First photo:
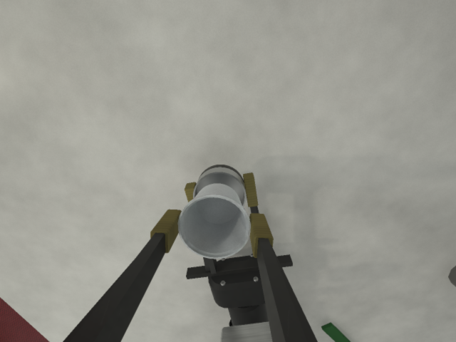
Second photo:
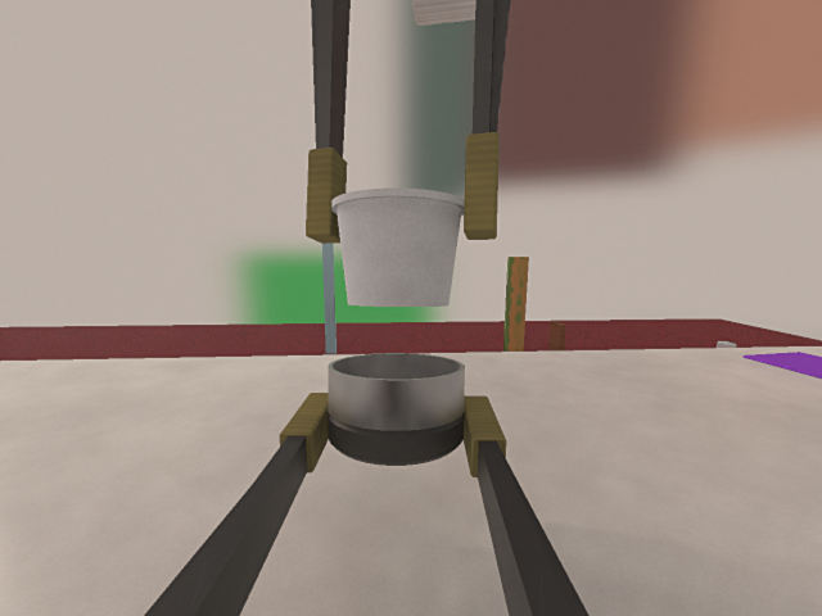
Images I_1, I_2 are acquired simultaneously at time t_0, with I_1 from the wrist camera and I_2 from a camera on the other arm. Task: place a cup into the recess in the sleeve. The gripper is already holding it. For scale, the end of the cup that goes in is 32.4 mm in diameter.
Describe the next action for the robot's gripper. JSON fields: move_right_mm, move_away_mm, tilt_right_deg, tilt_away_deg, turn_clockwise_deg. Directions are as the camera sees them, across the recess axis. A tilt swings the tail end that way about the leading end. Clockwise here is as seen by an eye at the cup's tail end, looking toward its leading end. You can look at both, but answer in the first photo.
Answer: {"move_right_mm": 0.7, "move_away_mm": 2.8, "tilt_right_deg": 0, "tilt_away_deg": 0, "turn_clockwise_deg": 0}
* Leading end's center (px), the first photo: (217, 204)
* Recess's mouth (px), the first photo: (219, 197)
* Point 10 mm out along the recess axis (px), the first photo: (218, 202)
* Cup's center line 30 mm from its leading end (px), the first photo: (214, 227)
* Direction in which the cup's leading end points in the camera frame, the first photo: [0.03, -0.31, 0.95]
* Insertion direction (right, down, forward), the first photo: [0.03, -0.31, 0.95]
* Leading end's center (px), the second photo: (398, 304)
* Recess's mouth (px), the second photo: (396, 364)
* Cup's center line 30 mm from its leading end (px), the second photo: (399, 210)
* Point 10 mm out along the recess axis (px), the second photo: (397, 333)
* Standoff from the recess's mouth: 19.0 mm
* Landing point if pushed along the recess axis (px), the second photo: (398, 362)
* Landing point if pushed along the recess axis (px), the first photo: (219, 194)
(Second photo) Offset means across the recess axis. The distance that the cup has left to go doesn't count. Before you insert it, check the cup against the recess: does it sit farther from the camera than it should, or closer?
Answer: Farther
